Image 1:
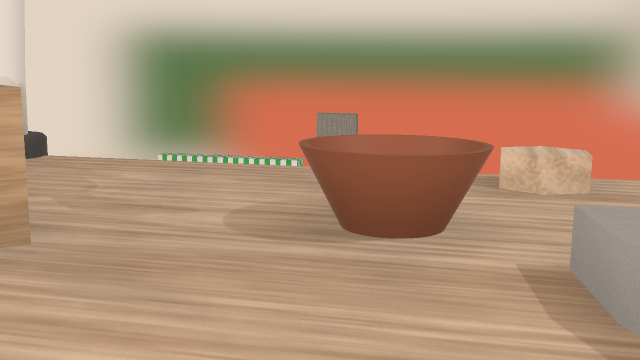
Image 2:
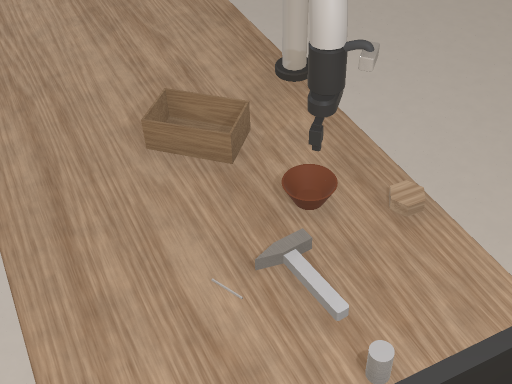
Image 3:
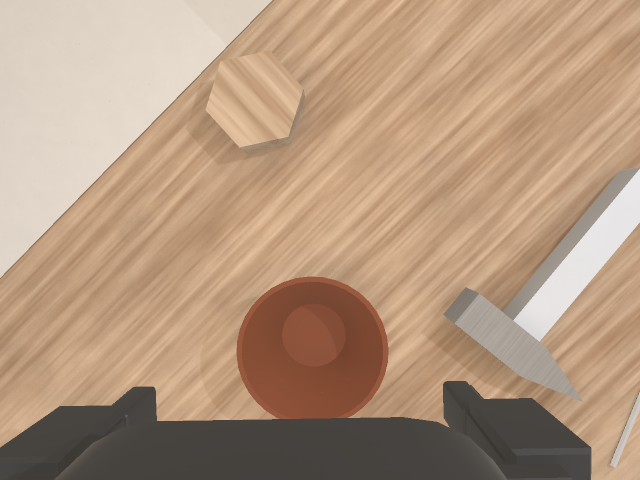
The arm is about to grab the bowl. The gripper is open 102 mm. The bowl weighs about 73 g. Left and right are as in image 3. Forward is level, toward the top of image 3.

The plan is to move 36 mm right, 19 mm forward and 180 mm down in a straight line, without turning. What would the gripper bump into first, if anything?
The bowl
